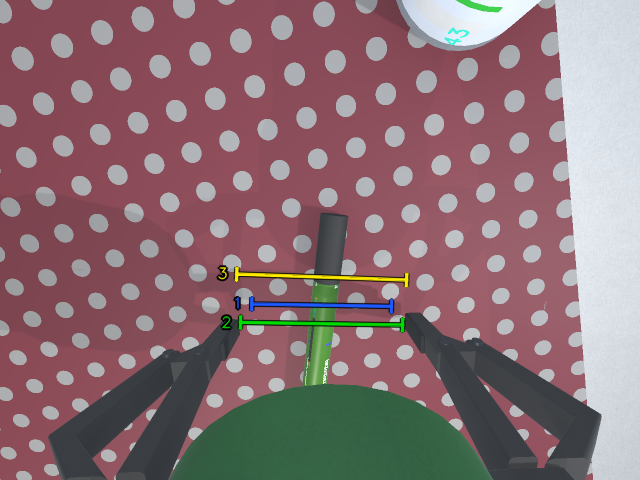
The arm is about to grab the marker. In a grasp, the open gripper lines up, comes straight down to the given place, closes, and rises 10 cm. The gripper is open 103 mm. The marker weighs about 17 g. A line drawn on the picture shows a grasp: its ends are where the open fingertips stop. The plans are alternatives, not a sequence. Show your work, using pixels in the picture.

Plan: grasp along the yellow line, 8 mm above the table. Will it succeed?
Open fingertips: (236, 274) and (406, 280)
Way in: clear.
The fingers overlap it by 8 mm from their tips.
Width at the pads: 15 mm
Once gripped, the pads press on it about 5° from head-on.
Weight: about 17 g
Center of mass: (321, 324), 31 mm horizontally from the middle of where it's gripped
The pads can hold that.
Answer: Yes.

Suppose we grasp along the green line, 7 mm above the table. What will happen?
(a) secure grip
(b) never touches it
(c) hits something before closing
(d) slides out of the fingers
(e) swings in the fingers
Open fingertips: (240, 322) and (402, 325)
Way in: clear.
The fingers overlap it by 9 mm from their tips.
Width at the pads: 16 mm
Once gripped, the pads press on it head-on.
Weight: about 17 g
Center of mass: (321, 324), 0 mm horizontally from the middle of where it's gripped
The pads can hold that.
Answer: a
